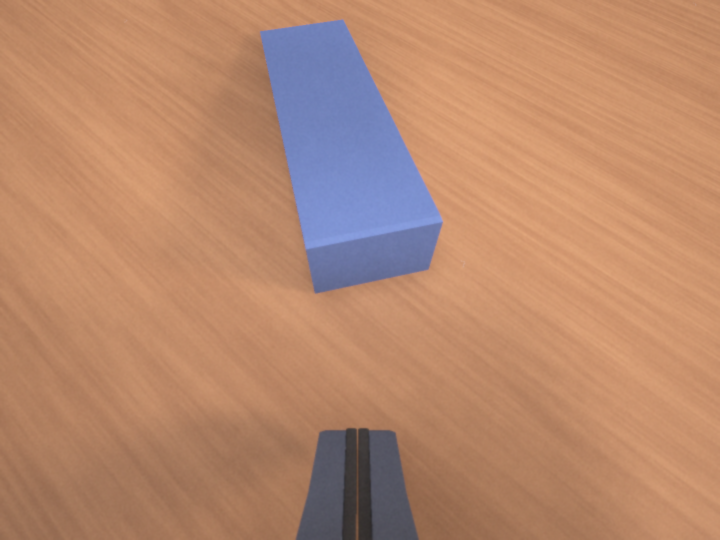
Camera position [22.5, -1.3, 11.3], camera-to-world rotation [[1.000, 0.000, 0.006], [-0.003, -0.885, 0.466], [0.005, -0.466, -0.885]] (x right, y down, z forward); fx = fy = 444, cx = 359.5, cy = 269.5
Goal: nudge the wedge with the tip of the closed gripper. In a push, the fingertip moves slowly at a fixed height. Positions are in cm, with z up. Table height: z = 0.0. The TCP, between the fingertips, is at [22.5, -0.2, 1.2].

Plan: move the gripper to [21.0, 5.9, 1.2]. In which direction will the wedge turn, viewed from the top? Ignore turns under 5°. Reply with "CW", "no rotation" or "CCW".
CW

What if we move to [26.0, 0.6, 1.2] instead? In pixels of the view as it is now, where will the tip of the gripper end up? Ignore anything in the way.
[516, 405]
